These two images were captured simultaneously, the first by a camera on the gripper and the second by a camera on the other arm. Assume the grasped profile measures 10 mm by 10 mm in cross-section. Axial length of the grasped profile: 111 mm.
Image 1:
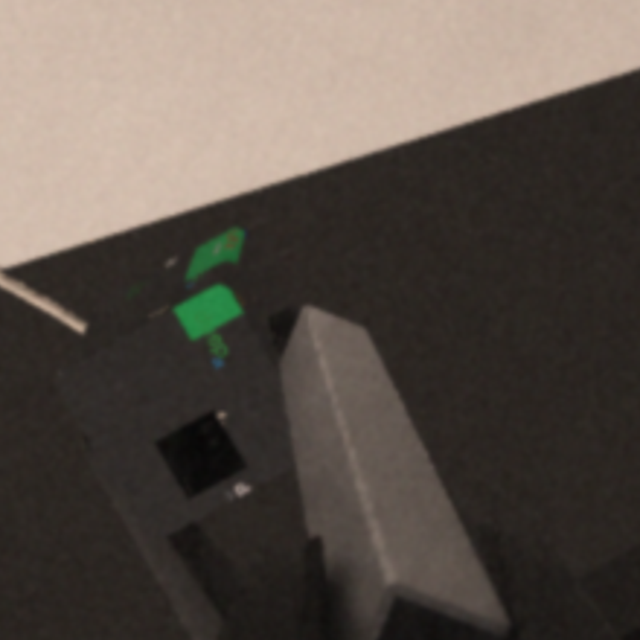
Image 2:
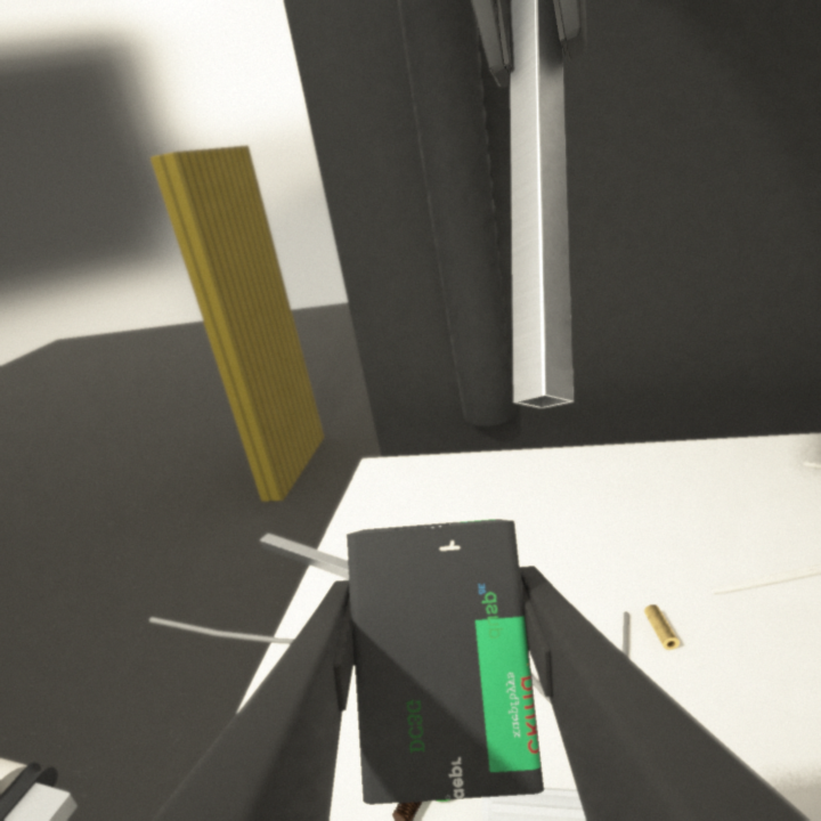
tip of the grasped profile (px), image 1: [323, 349]
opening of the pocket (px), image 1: [200, 454]
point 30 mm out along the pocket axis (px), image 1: [182, 530]
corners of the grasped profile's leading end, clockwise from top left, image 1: [304, 304], [368, 330], [341, 393], [277, 368]
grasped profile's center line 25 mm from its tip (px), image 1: [336, 388]
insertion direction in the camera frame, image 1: [-0.01, -0.13, 0.99]
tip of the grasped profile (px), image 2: [543, 401]
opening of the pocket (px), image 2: [422, 526]
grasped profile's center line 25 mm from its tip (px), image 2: [541, 299]
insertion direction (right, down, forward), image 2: [0.08, 0.98, -0.17]
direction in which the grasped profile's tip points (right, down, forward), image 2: [-0.03, 0.98, -0.20]
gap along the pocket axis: 25.8 mm
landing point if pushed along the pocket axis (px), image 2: [557, 514]
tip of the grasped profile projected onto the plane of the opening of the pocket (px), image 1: [324, 302]
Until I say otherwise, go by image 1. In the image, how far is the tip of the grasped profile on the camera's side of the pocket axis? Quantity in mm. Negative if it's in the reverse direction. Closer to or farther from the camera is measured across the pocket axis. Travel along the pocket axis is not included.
28.3
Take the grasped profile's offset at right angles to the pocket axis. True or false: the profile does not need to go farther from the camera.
False
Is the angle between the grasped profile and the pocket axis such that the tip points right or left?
left
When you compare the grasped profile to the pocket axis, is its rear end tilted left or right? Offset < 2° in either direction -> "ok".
right
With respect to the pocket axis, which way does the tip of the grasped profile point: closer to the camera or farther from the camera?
farther
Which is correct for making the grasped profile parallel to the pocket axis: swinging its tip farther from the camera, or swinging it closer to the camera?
closer
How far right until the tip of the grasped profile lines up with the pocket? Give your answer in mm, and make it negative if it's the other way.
-16.2
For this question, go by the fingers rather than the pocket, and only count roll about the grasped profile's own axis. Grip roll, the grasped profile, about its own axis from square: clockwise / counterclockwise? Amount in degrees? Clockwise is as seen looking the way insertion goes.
27° clockwise
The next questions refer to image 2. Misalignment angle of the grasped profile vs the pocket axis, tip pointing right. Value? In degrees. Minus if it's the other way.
-6
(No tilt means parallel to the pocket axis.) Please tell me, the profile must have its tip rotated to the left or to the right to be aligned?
To the right.
